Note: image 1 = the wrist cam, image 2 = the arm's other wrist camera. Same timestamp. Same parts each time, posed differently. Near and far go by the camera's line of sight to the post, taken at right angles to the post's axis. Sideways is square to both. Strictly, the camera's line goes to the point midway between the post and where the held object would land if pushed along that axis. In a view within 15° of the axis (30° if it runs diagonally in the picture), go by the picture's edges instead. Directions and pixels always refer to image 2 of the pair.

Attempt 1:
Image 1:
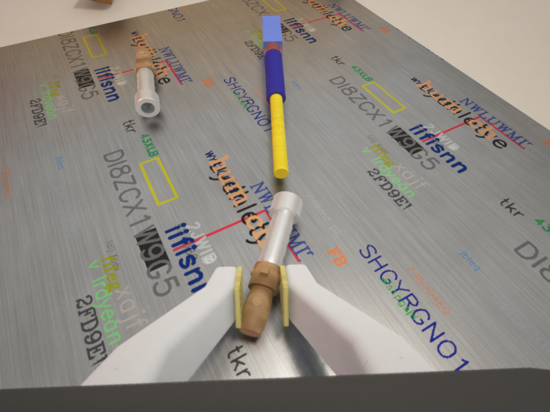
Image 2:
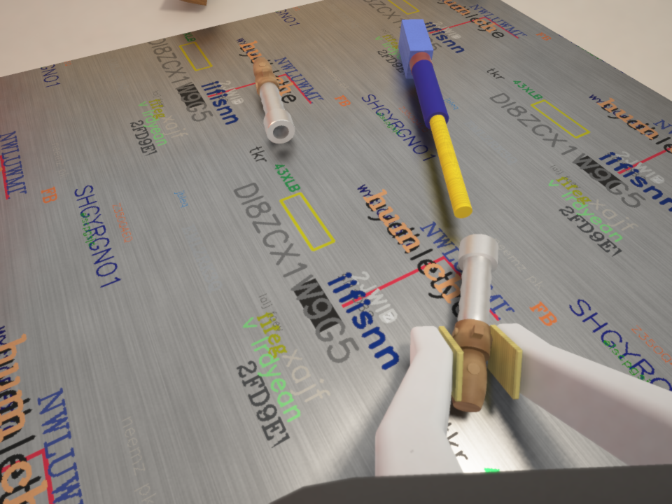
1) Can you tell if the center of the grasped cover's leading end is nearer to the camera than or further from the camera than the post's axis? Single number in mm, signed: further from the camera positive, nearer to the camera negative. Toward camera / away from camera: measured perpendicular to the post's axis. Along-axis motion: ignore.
1.6
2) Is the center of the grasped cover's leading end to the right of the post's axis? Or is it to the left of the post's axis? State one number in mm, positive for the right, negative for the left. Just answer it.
2.1

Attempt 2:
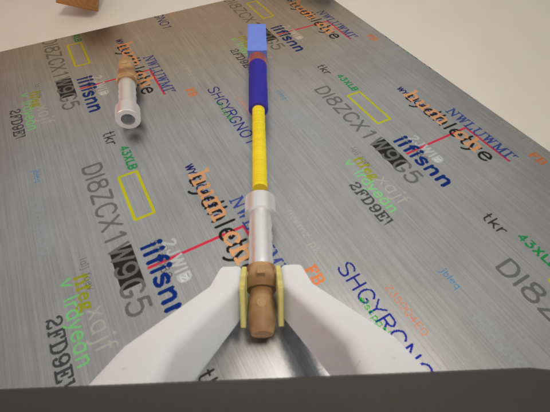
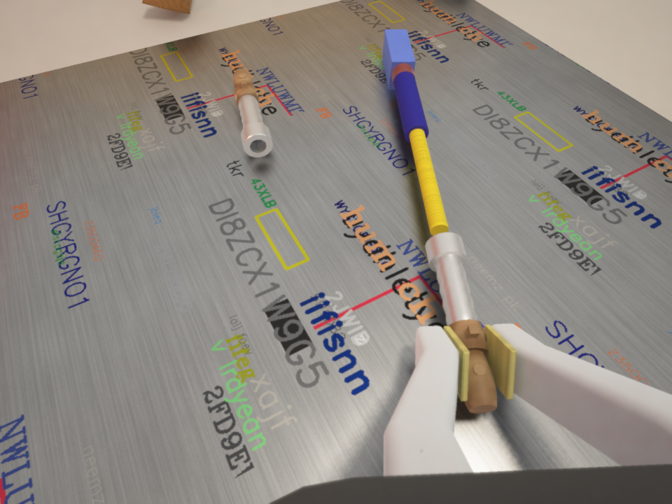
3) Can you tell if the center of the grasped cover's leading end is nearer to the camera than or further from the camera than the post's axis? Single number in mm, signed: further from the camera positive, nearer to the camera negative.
-1.2
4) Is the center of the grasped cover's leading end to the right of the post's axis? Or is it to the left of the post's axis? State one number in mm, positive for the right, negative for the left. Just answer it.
0.4
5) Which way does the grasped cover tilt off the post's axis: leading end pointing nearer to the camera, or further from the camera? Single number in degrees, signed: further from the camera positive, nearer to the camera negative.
0

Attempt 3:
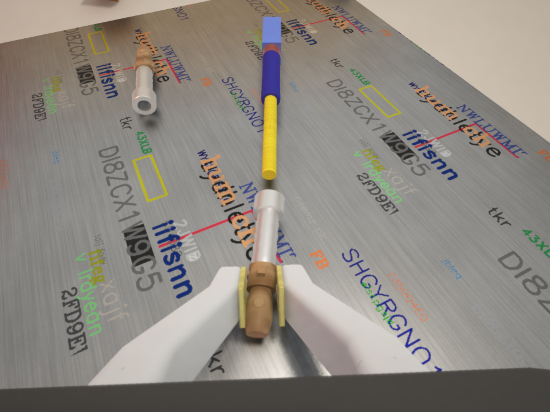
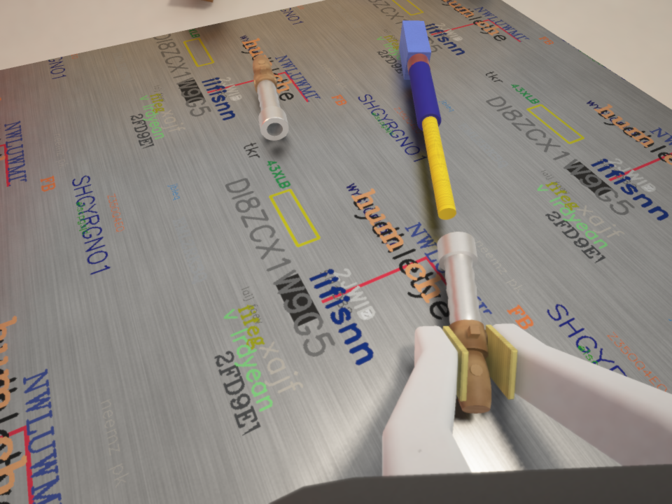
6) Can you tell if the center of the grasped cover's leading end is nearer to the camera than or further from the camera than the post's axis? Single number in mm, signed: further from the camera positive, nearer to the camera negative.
-1.4
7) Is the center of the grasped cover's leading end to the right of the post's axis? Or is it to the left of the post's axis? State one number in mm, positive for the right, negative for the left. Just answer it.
1.1
